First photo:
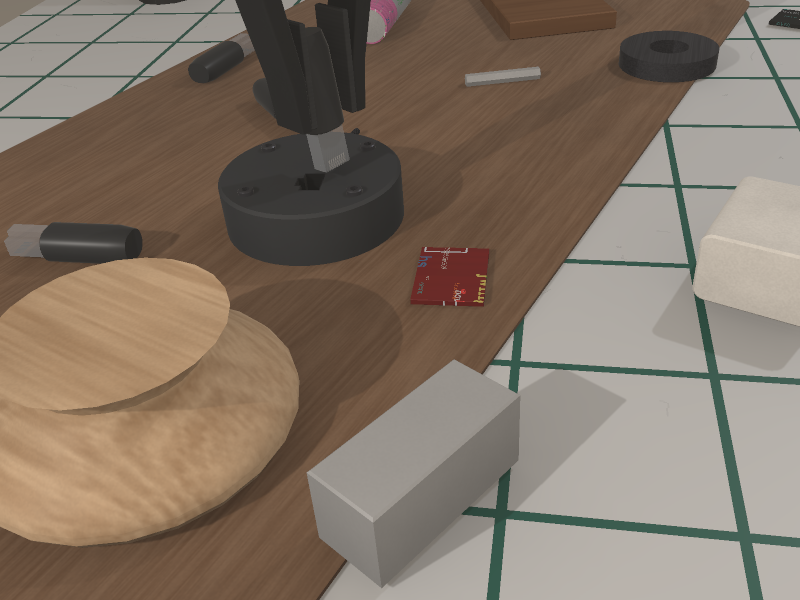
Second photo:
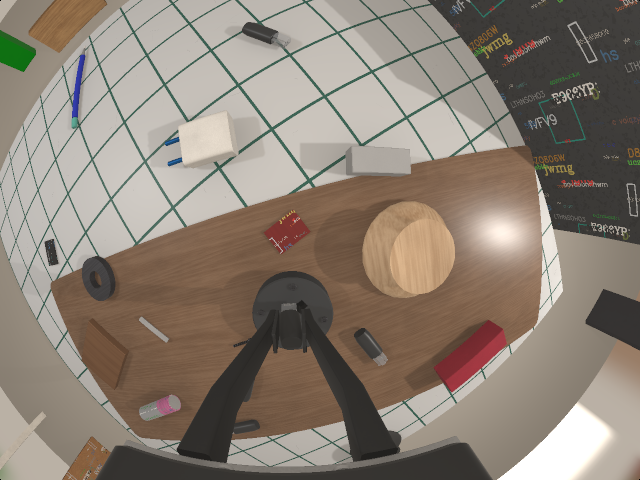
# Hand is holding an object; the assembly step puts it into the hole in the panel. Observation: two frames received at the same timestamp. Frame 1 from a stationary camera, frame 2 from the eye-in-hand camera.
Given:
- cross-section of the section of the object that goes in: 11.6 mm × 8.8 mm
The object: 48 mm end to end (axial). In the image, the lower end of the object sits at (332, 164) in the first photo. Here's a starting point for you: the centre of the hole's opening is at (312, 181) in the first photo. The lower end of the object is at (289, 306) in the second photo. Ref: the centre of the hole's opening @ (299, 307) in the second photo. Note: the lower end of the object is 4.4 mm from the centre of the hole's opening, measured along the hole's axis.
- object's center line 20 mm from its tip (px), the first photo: (320, 113)
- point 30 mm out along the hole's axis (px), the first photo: (301, 104)
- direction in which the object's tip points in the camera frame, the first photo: [0.16, 0.82, 0.54]
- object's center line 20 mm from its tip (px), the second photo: (289, 320)
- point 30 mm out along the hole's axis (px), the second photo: (300, 324)
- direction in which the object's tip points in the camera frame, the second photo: [-0.14, -0.25, 0.96]
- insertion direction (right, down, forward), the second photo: [-0.11, -0.14, 0.98]
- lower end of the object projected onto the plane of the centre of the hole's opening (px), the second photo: (289, 304)
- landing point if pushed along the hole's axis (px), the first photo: (333, 175)
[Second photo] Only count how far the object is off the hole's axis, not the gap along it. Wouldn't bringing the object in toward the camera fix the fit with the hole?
No
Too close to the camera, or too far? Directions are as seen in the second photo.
Too close.
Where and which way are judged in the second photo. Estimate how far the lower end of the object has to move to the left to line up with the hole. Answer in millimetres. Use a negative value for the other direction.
-8
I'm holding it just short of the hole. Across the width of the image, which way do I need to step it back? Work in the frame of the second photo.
To the right.
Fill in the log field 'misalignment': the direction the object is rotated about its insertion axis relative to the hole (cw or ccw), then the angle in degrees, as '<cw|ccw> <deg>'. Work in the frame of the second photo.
cw 38.5
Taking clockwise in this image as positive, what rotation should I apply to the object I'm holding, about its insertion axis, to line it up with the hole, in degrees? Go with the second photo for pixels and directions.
-38.5°
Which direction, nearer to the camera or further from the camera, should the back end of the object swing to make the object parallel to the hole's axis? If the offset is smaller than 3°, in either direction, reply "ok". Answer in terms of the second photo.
nearer
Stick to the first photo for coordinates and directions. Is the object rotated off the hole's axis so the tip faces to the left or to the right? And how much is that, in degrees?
5.3° right
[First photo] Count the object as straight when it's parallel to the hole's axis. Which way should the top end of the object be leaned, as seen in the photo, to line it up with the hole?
Right
